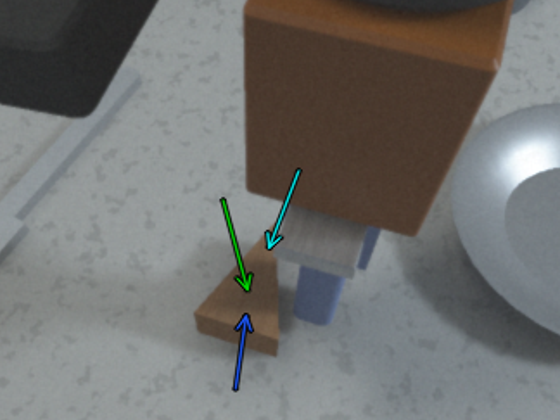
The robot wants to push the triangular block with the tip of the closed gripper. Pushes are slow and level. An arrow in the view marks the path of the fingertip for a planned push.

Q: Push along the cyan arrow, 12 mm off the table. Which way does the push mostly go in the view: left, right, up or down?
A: down

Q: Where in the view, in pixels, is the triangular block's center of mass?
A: [250, 299]

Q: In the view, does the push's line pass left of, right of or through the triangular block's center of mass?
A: Through it

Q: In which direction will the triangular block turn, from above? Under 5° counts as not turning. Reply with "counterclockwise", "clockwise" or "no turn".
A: no turn
